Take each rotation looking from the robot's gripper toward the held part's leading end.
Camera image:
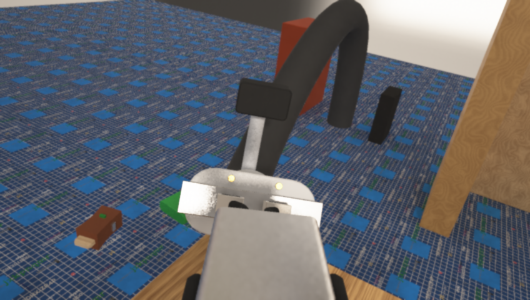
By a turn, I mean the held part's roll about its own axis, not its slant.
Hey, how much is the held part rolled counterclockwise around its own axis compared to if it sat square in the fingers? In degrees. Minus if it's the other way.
-7.2
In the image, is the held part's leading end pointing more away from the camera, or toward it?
away
